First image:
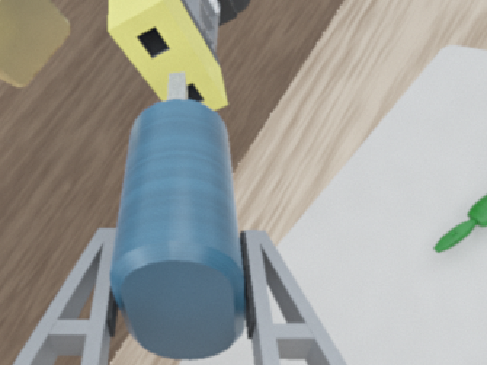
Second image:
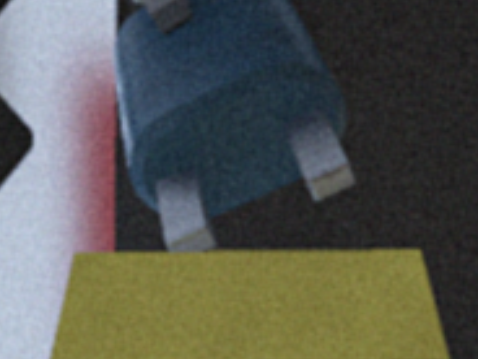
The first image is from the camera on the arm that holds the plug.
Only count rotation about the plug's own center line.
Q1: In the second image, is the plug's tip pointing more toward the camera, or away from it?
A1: Toward

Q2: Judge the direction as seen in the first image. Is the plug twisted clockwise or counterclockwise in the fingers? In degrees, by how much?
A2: Counterclockwise, 6.6 degrees

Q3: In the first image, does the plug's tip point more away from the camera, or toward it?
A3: Away
